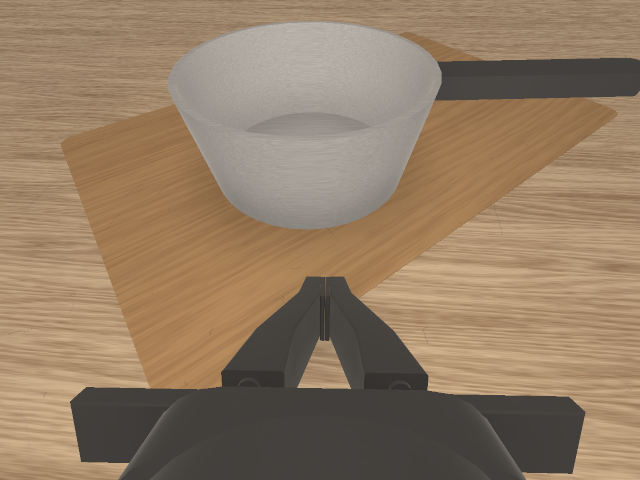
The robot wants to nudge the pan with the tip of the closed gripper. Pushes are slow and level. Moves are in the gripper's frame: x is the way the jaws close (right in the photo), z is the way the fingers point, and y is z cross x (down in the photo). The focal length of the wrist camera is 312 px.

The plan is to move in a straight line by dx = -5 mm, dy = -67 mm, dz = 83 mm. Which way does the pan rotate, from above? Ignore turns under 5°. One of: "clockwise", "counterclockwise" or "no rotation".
no rotation
